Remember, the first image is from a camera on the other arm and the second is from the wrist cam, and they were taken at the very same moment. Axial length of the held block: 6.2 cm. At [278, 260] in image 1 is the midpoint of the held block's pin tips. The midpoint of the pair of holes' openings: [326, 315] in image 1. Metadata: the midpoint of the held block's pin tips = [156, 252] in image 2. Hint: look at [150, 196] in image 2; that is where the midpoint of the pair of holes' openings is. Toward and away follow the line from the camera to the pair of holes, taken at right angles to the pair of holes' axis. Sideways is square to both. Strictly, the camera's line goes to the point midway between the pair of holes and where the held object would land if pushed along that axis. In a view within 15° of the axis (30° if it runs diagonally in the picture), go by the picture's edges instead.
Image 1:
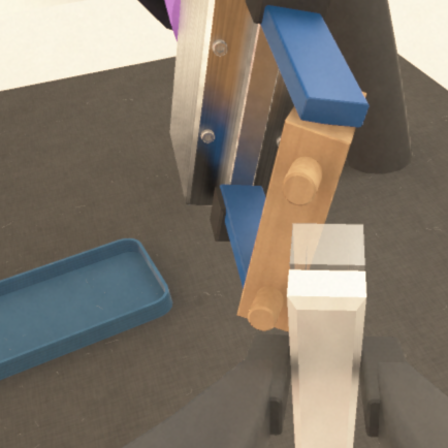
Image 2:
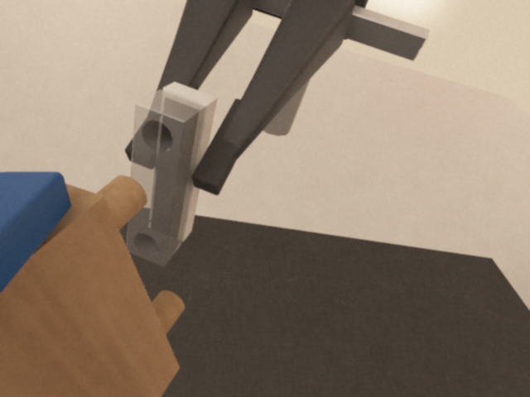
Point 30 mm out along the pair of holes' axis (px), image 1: [327, 238]
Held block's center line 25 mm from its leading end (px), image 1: [295, 220]
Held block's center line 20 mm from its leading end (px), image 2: [98, 315]
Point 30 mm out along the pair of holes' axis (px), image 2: [84, 259]
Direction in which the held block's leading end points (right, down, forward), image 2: [0.44, -0.60, 0.67]
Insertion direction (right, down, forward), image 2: [0.28, -0.49, 0.82]
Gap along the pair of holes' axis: 20 mm
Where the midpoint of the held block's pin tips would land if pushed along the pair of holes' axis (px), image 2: [190, 210]
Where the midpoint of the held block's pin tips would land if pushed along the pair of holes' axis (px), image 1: [273, 313]

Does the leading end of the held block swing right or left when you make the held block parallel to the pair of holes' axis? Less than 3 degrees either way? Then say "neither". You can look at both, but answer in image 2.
neither

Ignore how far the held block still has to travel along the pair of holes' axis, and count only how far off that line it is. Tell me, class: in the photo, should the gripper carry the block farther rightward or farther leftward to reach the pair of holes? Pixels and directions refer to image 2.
It should carry it farther leftward.

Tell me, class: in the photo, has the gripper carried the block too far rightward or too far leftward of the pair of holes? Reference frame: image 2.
It has carried it too far rightward.

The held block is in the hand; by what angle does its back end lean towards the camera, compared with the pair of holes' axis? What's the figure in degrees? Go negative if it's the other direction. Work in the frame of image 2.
-14

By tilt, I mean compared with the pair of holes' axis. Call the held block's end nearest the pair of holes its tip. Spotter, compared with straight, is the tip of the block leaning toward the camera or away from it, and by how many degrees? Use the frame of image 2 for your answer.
Toward the camera, 14°

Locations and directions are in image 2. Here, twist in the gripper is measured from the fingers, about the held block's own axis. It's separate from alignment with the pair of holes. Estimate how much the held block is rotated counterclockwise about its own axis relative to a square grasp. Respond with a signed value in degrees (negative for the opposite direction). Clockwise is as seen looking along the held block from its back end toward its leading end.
-1

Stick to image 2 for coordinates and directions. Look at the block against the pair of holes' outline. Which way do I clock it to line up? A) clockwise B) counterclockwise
A

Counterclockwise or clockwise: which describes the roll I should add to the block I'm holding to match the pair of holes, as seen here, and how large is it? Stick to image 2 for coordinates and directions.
Clockwise, 15°.

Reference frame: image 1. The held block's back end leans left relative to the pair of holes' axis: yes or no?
No

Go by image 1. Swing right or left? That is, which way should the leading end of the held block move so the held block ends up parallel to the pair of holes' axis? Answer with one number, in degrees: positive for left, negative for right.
-8
